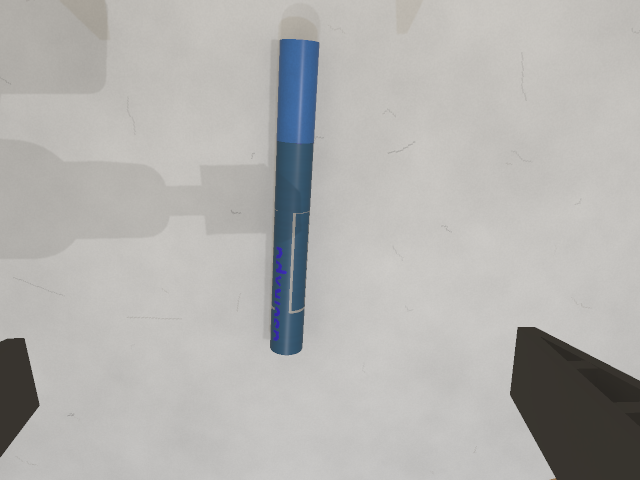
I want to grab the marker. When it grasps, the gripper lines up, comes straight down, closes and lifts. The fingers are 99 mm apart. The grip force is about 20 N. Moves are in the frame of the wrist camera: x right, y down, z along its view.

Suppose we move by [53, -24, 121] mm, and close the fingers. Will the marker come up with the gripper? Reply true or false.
false

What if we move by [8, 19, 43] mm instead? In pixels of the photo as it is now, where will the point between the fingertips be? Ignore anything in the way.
[315, 393]

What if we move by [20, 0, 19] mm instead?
[360, 346]

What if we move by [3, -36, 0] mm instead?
[287, 189]

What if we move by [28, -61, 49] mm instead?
[379, 127]
